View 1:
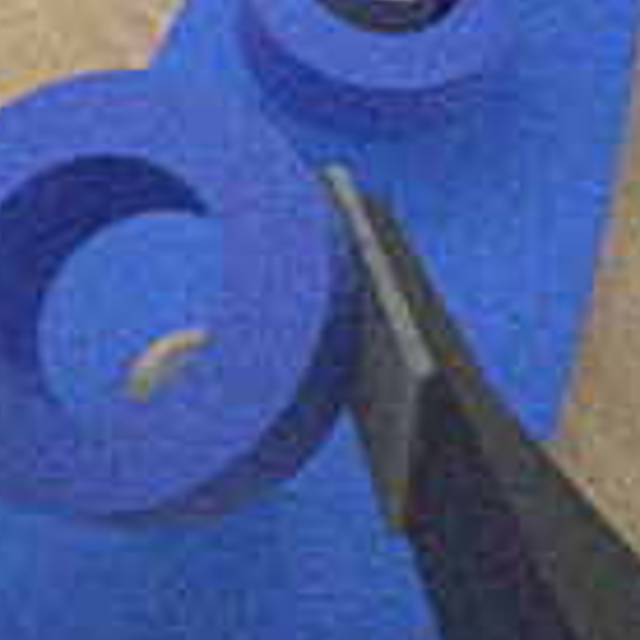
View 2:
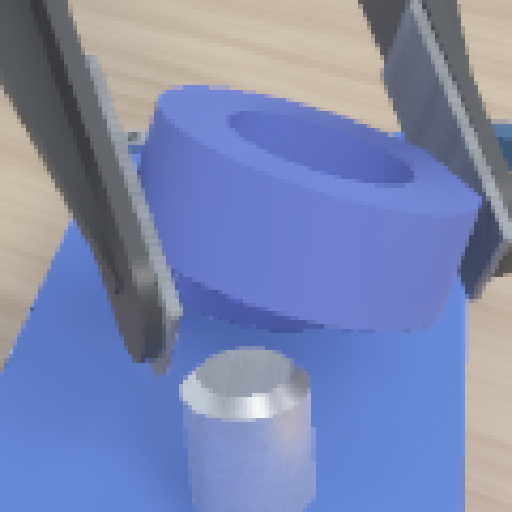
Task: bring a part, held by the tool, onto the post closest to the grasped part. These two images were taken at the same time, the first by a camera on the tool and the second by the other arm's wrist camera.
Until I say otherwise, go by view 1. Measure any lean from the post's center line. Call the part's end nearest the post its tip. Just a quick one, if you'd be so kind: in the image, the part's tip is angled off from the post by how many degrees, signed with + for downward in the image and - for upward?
-2°
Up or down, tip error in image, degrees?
Up 2°
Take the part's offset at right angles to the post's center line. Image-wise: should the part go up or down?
Down
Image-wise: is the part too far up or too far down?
Too far up
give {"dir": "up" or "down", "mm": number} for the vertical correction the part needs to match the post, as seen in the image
{"dir": "down", "mm": 2.7}
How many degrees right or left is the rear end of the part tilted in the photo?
22° left.
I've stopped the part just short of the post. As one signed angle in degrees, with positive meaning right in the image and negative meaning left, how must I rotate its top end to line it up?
22°
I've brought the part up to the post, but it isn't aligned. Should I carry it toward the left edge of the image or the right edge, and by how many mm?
The right edge, 5.2 mm
